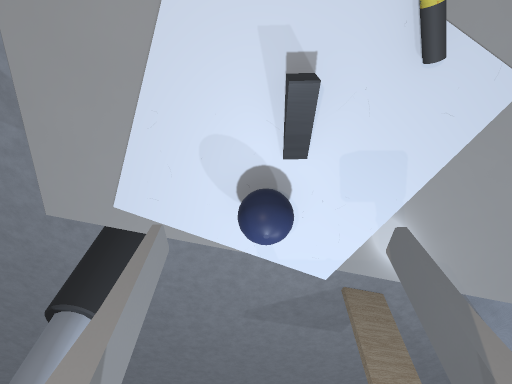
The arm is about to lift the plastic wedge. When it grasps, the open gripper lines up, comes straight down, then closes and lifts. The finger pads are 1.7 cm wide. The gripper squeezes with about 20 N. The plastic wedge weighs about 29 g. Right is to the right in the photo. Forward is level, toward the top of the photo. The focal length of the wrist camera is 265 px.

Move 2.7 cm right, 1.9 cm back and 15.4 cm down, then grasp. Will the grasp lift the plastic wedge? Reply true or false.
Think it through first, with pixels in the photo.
Open fingertips: (242, 138) and (348, 139)
Their height above the table: 0.3 cm
Way in: clear.
The fingers overlap it by 1.0 cm from their tips.
Width at the pads: 2.4 cm
Once gripped, the pads press on it head-on.
Weight: about 29 g
Center of mass: (299, 111), 2.9 cm horizontally from the middle of where it's gripped
The pads can hold that.
Answer: true
